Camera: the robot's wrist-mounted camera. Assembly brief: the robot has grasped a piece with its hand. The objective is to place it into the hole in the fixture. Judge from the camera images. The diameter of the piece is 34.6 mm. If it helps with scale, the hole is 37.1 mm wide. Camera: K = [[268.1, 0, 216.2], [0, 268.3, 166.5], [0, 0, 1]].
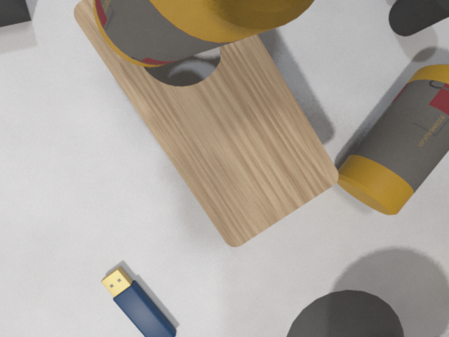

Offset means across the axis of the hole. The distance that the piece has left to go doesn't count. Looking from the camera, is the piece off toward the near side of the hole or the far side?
Far side
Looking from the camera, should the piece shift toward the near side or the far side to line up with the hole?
Near side
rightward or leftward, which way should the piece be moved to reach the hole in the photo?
rightward
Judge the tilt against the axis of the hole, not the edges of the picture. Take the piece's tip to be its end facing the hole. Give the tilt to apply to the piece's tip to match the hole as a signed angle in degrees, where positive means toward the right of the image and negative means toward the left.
+19°
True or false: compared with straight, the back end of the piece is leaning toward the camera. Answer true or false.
true
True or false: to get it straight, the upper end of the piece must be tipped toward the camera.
False
